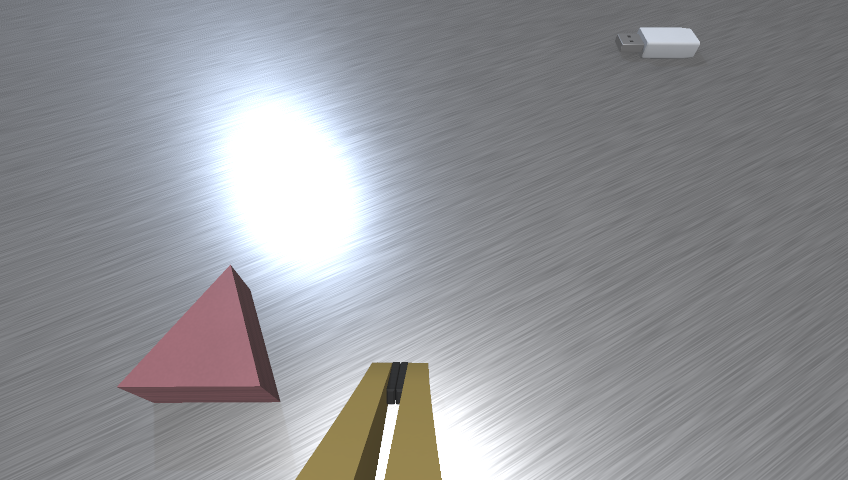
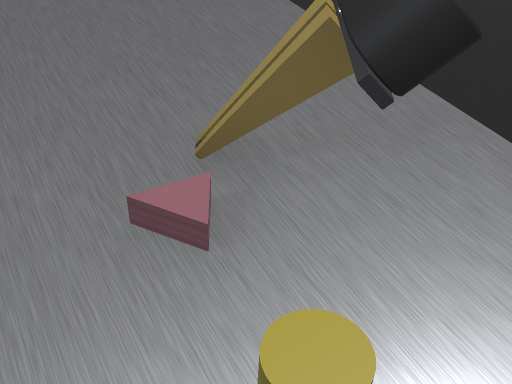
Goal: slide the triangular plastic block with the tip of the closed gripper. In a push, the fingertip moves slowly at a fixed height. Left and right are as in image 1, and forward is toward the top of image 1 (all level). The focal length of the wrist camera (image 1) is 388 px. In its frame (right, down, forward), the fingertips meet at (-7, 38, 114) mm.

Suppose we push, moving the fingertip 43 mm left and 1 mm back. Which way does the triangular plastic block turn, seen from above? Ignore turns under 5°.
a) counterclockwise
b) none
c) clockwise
c
